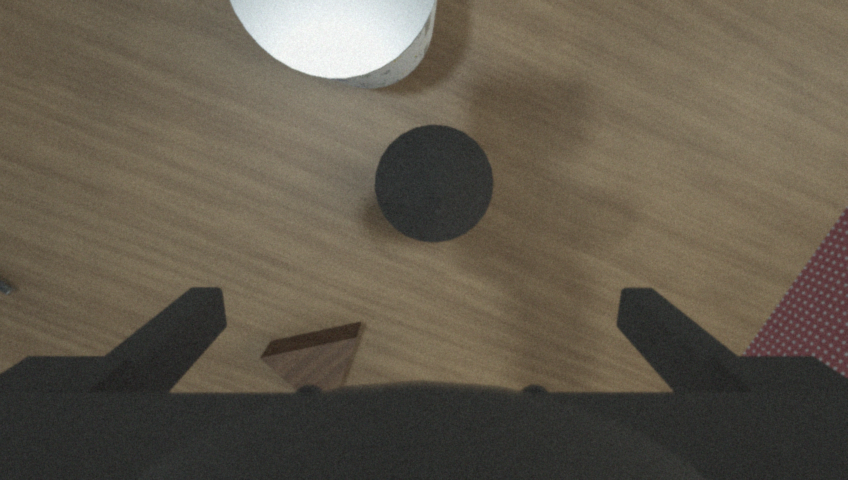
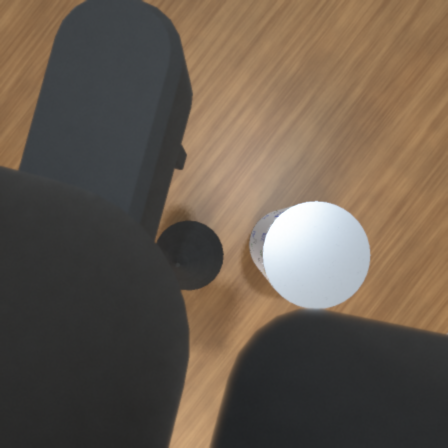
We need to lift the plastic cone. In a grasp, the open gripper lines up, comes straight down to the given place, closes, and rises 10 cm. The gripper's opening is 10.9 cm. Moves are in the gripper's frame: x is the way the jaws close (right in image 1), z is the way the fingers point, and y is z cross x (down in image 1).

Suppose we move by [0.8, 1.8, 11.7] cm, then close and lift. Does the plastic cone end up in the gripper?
No

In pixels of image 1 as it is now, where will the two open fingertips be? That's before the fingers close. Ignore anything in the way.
[335, 245] and [537, 245]

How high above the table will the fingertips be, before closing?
4.9 cm
